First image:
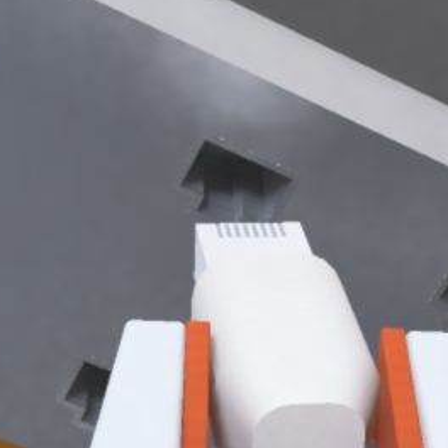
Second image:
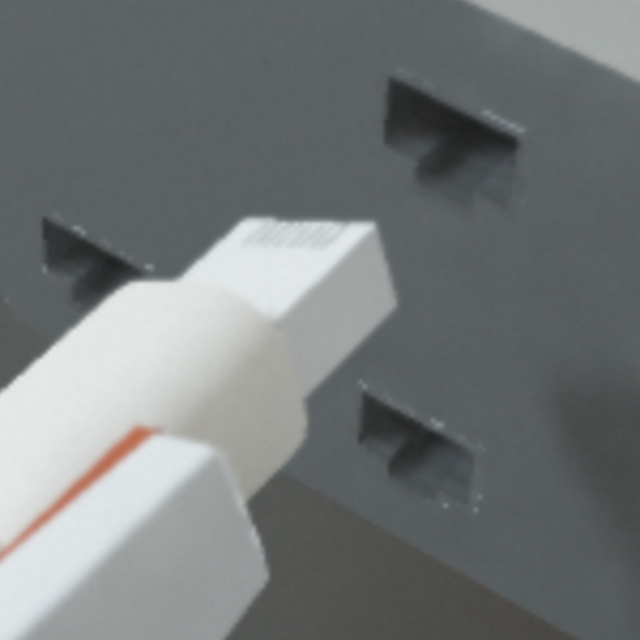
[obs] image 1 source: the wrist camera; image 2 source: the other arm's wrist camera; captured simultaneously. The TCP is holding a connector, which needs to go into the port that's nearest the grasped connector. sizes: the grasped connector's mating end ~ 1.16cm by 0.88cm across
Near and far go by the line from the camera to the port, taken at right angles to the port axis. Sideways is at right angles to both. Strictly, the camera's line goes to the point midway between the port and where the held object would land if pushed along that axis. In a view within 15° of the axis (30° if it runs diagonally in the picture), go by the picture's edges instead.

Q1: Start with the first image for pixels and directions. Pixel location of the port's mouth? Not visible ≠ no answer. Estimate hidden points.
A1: (236, 182)
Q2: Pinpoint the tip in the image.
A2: (246, 249)
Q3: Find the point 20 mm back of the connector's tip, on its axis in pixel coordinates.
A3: (272, 333)
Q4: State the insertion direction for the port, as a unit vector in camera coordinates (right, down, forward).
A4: [-0.05, -0.55, 0.83]
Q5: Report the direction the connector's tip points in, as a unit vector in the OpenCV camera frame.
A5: [-0.15, -0.50, 0.85]
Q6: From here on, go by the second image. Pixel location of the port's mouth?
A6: (449, 141)
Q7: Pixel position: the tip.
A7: (322, 260)
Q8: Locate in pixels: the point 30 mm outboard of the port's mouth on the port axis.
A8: (215, 362)
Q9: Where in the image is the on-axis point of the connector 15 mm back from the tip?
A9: (210, 367)
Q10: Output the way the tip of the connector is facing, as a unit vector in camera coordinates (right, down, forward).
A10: [0.52, -0.58, 0.62]
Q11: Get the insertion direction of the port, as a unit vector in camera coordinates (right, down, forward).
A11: [0.58, -0.62, 0.52]
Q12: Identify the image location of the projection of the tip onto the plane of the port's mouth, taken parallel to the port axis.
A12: (454, 135)
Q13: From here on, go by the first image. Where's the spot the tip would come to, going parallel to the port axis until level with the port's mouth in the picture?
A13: (241, 178)
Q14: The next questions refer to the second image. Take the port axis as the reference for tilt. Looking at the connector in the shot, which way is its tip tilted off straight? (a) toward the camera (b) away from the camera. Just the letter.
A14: b
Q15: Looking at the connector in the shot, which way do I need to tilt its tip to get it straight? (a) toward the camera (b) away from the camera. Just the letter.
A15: a
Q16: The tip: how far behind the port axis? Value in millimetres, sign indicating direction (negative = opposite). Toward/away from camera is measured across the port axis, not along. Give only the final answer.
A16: -1
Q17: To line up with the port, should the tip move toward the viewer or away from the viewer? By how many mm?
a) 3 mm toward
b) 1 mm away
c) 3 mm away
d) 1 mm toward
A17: b
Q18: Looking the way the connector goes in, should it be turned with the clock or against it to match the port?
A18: With it
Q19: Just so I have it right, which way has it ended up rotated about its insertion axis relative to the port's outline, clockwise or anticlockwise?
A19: Anticlockwise
